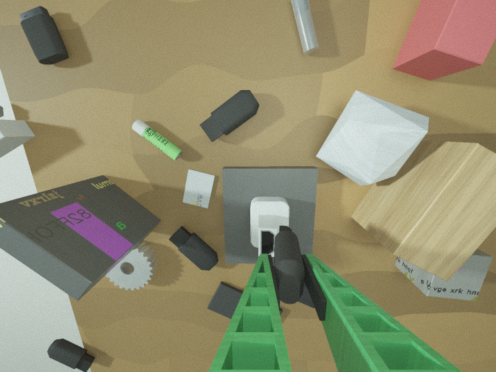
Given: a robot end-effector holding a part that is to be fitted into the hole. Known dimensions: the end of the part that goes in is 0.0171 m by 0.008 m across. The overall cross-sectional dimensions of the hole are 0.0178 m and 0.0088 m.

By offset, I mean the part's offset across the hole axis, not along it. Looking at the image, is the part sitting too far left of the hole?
No
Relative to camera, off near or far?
Near
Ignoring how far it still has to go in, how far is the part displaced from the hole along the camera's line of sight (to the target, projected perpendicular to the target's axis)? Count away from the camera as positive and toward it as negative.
-7.2 mm
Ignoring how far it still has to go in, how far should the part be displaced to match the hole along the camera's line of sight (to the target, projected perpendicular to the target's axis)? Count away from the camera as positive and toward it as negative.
+7.2 mm
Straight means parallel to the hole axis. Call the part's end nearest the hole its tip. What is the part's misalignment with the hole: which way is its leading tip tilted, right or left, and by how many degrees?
Right, 4.5 degrees
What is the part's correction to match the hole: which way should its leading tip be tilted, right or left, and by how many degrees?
Left, 4.5 degrees
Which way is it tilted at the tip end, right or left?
right
